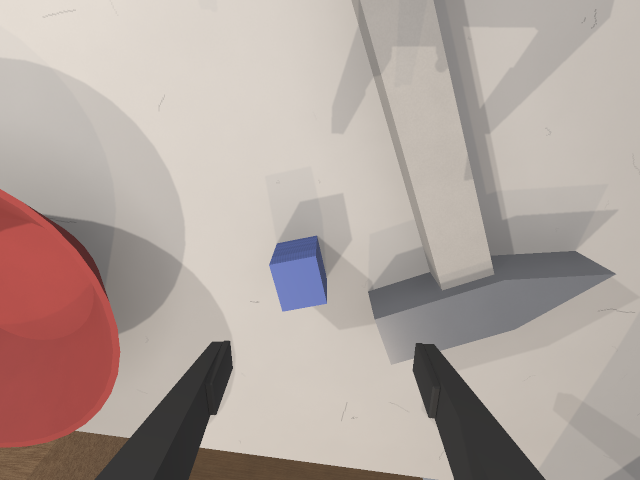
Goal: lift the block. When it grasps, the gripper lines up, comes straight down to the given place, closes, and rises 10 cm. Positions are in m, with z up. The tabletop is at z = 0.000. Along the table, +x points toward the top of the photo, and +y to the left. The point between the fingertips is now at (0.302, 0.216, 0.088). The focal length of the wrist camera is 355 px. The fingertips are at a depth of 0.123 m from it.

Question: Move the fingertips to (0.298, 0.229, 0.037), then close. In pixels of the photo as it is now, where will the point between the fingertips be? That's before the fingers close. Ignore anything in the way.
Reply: (296, 293)

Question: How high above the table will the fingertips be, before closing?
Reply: 0.037 m

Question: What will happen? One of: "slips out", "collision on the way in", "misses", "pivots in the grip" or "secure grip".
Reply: misses

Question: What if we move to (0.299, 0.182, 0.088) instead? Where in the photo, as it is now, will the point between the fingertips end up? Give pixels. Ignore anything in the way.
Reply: (419, 361)

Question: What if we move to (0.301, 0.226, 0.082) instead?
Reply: (294, 344)

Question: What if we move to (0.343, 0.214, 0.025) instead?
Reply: (326, 195)

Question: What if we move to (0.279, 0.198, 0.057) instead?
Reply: (362, 351)

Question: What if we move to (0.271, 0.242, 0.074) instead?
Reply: (259, 394)

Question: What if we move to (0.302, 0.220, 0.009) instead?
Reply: (314, 262)

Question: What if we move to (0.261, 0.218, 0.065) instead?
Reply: (318, 396)

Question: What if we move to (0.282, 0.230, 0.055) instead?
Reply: (292, 343)
